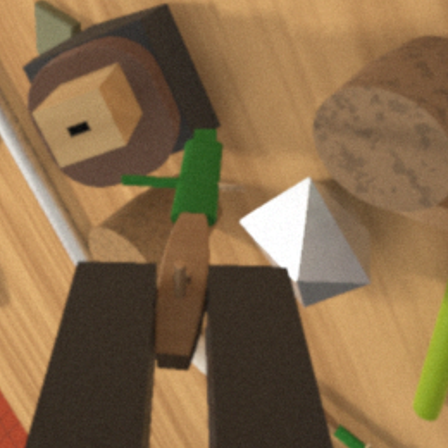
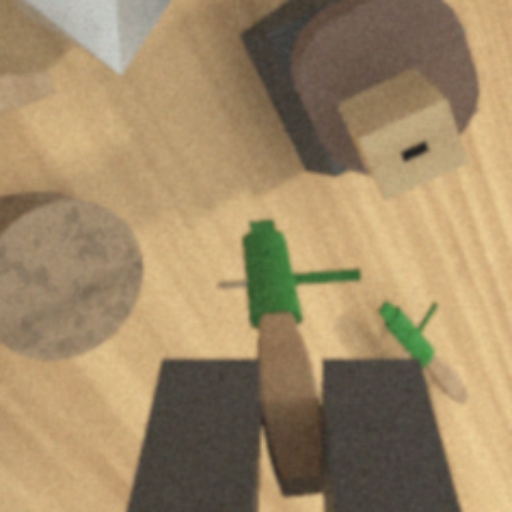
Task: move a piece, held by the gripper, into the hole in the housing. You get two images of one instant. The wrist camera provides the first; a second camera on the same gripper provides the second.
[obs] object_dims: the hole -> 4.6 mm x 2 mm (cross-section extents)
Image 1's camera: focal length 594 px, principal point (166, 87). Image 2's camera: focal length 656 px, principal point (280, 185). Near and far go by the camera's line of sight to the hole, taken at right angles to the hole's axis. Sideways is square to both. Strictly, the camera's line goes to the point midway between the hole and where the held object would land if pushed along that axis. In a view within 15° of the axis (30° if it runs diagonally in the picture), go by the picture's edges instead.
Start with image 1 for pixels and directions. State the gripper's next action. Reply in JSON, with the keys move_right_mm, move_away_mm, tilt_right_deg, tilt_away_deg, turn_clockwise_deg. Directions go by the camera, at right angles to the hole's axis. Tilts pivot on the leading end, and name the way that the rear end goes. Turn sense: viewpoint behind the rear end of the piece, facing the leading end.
{"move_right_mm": -22.6, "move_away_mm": 17.4, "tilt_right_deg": -3, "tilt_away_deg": -3, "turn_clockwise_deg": -23}
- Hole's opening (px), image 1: (78, 129)
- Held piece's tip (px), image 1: (206, 132)
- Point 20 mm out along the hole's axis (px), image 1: (45, 173)
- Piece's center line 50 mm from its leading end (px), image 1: (173, 351)
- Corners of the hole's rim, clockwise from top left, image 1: (67, 128), (85, 121), (90, 129), (71, 136)
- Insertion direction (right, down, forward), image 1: [0.16, -0.34, 0.93]
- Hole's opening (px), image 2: (414, 151)
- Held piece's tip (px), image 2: (261, 223)
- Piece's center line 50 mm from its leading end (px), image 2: (300, 474)
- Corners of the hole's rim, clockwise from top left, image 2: (400, 152), (425, 141), (428, 150), (404, 161)
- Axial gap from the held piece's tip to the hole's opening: 10.8 mm
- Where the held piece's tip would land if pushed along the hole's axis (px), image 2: (255, 192)
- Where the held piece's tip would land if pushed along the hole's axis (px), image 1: (211, 110)
